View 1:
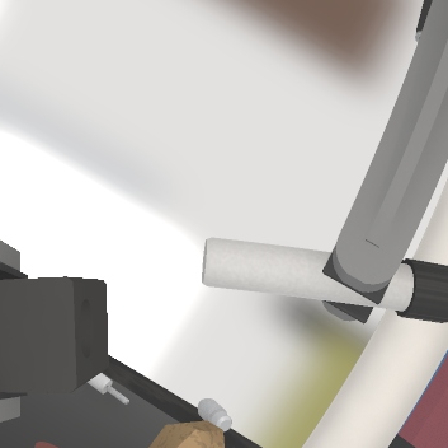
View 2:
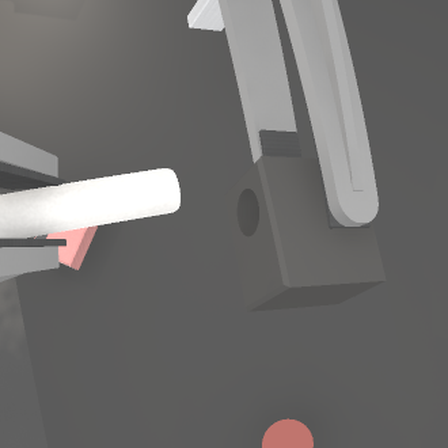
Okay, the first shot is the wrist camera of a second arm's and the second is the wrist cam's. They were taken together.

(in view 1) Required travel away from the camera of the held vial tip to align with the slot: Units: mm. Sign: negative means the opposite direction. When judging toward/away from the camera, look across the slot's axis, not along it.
0.2
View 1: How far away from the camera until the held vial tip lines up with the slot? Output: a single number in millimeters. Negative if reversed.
0.2
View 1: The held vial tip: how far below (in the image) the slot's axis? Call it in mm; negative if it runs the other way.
-13.1
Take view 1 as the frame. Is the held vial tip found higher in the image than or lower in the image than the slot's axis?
higher
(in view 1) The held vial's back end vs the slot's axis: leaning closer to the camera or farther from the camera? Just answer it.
farther
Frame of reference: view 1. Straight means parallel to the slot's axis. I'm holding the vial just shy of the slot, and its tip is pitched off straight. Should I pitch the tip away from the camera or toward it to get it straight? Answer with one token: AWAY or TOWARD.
AWAY
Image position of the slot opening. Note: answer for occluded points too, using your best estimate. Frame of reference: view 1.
[86, 328]
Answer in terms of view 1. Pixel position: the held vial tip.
[204, 261]
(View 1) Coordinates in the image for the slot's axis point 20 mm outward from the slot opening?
[182, 327]
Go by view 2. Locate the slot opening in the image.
[247, 212]
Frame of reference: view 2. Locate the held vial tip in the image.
[173, 189]
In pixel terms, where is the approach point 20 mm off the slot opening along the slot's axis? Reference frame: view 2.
[174, 213]
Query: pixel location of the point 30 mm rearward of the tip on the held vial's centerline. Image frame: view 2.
[37, 212]
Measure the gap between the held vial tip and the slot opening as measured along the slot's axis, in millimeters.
24.7 mm
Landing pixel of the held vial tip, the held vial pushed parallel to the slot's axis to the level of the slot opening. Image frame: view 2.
[271, 190]
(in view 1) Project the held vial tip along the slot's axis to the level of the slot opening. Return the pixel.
[84, 265]
